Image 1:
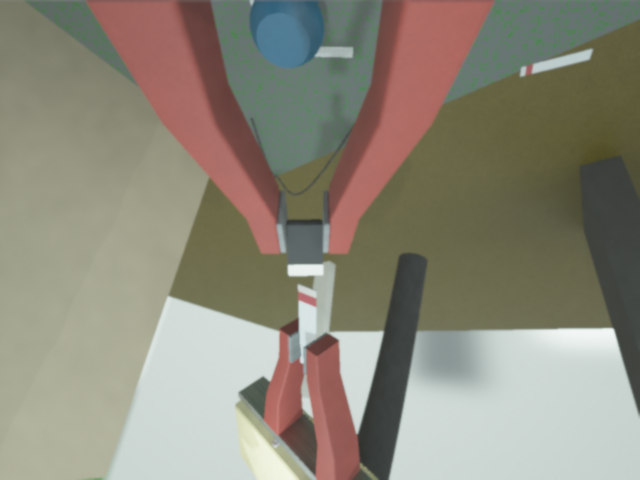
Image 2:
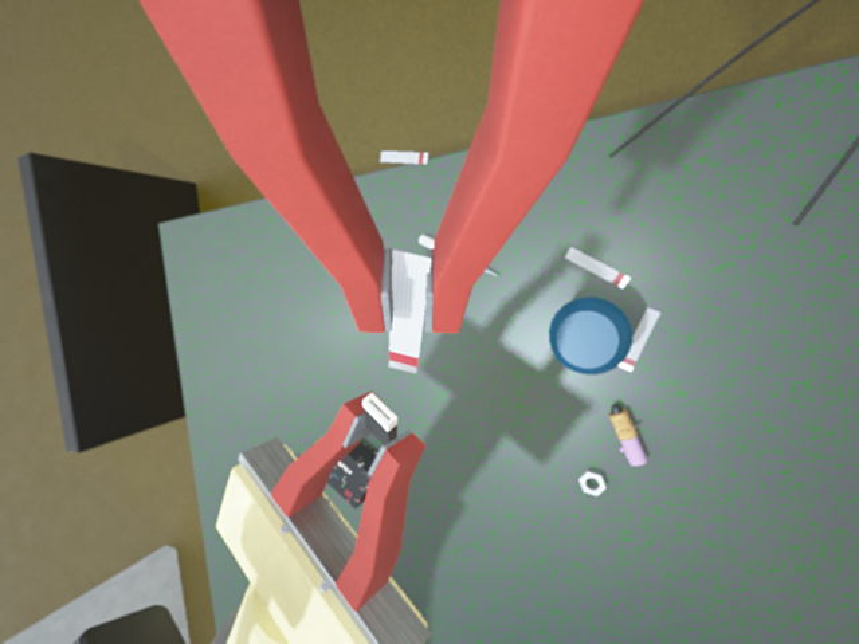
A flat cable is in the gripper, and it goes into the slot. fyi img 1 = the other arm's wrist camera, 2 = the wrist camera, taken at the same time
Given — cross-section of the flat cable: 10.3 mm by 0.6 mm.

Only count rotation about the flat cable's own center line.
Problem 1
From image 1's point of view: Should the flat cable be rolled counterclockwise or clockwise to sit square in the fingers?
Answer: Clockwise
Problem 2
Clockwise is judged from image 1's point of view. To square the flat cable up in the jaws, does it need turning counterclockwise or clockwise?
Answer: Clockwise
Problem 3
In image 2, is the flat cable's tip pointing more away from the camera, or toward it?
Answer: Away
